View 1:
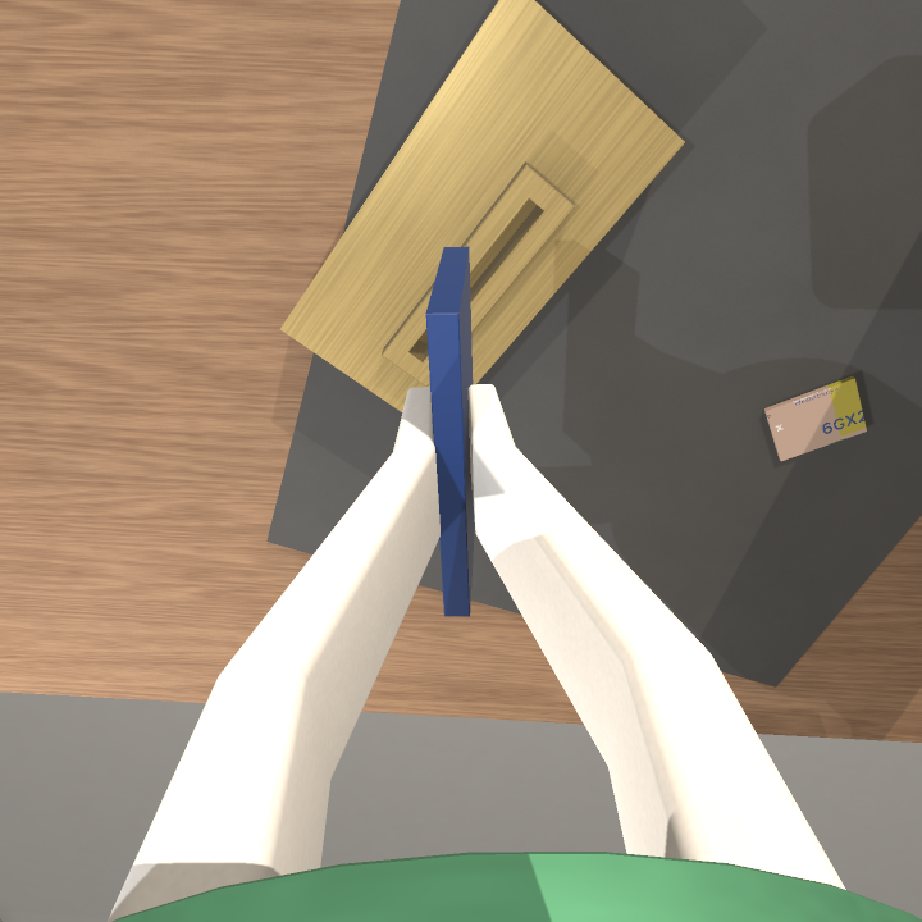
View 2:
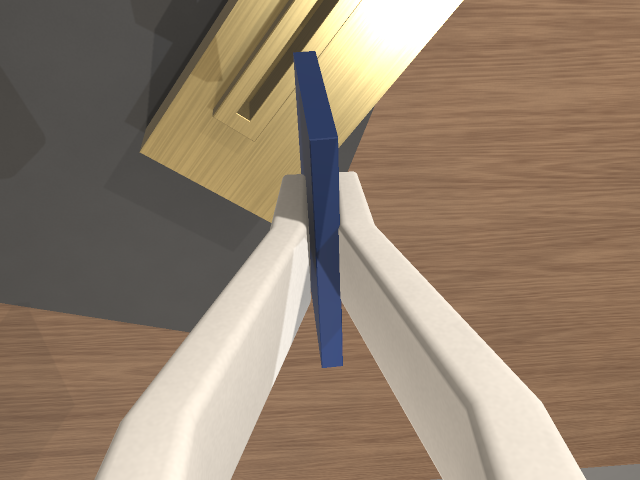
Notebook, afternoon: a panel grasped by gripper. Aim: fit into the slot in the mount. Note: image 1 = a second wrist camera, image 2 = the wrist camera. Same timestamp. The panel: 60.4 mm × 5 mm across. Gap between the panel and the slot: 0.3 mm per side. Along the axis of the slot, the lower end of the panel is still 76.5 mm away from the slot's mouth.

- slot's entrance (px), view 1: (472, 285)
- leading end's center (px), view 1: (461, 386)
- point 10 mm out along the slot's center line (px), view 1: (471, 295)
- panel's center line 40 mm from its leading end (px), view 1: (450, 484)
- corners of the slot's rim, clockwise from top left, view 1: (529, 198), (544, 210), (422, 362), (408, 352)
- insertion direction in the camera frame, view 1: [0.05, -0.52, 0.85]
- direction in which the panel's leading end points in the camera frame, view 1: [0.06, -0.51, 0.86]
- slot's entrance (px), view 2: (290, 51)
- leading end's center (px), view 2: (310, 167)
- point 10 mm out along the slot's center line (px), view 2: (292, 62)
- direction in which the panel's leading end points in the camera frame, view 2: [-0.11, -0.62, 0.78]
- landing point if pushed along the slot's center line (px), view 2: (292, 55)
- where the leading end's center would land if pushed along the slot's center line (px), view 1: (470, 281)
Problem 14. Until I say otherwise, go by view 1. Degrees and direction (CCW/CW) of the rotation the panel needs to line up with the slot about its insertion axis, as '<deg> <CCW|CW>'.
39.5 CW
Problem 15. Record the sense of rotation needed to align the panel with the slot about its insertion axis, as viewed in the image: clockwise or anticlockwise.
clockwise
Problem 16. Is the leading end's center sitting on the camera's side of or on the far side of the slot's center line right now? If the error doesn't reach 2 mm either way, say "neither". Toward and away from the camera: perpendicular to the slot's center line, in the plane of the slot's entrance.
neither
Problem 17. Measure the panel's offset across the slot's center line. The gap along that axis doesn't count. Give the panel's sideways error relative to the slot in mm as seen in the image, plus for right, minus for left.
-0.6 mm
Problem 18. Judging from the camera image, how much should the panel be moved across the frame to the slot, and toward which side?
0.6 mm toward the right
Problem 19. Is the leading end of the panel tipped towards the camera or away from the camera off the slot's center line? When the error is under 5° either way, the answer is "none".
none
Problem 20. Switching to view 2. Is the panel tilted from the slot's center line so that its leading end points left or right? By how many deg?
left, 0.5°
